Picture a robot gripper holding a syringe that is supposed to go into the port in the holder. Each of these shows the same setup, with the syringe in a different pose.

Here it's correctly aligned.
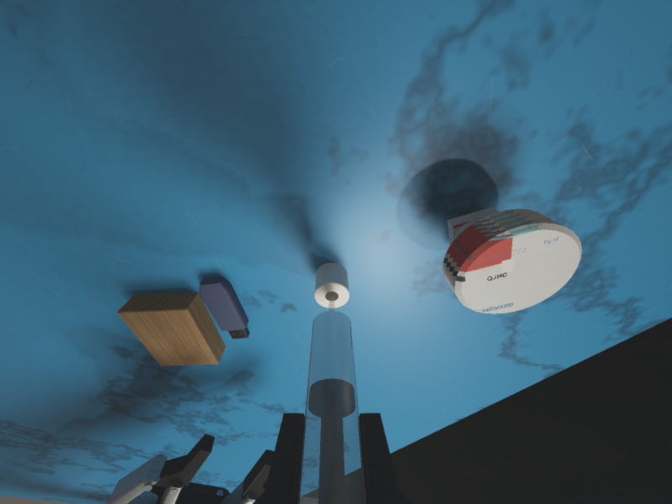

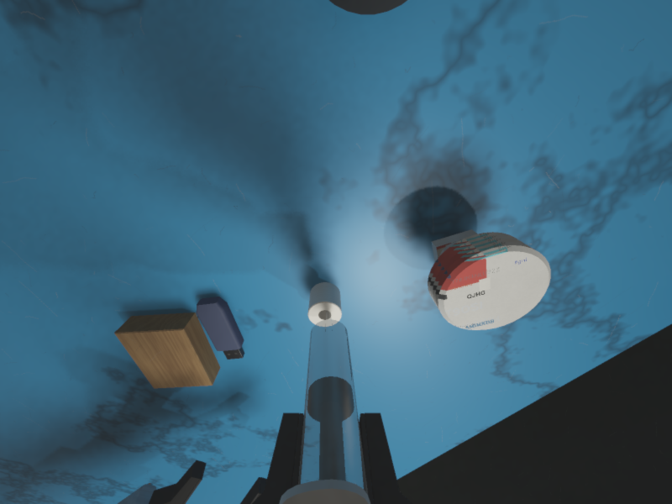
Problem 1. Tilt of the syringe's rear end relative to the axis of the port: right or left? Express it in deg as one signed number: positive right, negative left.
+0.8
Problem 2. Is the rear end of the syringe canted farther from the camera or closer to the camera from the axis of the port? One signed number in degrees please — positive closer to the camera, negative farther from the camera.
+6.3
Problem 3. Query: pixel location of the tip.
[328, 313]
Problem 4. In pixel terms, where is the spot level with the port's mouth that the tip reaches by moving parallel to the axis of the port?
[328, 312]

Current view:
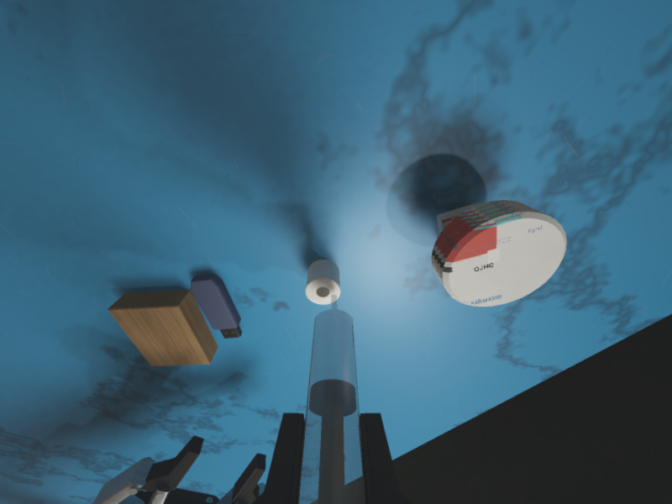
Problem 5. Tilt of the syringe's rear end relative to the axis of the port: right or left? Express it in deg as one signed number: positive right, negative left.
-0.9
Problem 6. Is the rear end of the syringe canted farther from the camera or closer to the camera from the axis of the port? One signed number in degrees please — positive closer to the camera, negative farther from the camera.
-4.2
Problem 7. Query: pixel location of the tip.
[334, 296]
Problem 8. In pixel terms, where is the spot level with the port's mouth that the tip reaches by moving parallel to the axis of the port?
[334, 292]
